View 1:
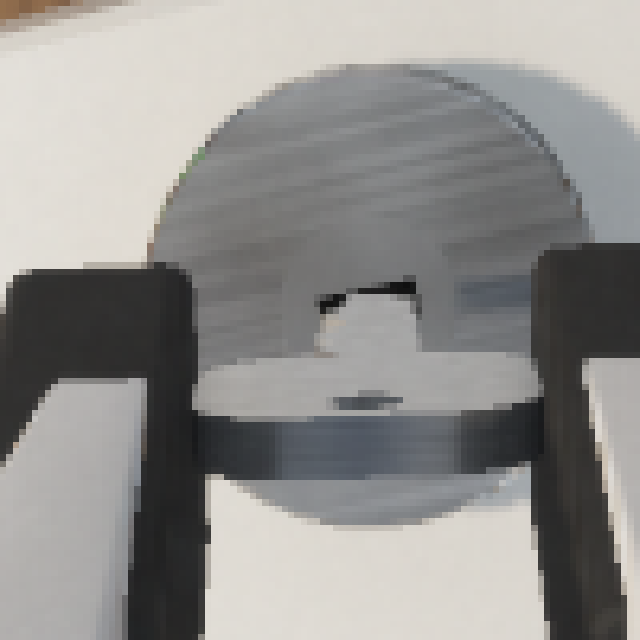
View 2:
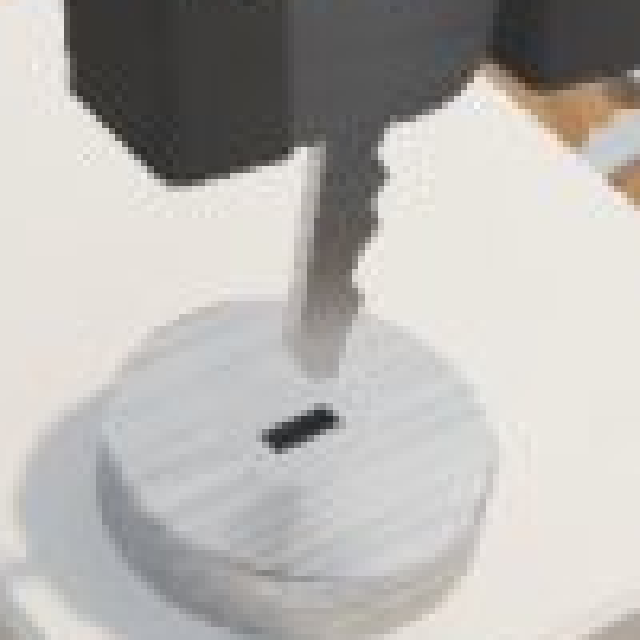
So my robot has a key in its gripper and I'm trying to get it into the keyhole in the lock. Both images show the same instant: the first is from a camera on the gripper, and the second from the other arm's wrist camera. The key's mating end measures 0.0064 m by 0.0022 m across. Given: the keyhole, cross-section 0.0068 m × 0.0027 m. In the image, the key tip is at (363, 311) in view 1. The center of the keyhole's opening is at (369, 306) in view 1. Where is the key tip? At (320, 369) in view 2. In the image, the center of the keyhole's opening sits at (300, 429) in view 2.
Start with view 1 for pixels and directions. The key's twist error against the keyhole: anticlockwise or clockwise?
The twist error is clockwise.

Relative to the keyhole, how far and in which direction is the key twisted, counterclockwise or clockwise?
It's twisted 10° clockwise.
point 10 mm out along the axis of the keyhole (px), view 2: (315, 340)
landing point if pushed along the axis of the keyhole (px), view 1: (365, 292)

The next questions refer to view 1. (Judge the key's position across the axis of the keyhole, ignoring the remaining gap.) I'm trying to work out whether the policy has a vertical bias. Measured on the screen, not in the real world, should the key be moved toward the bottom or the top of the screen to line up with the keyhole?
Bottom

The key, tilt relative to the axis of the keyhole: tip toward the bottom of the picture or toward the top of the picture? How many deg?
1° down

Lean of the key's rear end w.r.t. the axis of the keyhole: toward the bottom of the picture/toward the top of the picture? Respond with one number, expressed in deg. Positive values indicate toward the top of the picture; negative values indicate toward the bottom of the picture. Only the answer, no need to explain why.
1
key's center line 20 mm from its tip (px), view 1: (364, 362)
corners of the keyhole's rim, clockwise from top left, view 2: (256, 434), (323, 403), (344, 424), (276, 455)
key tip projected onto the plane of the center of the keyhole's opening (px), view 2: (308, 437)
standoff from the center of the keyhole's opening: 7.6 mm
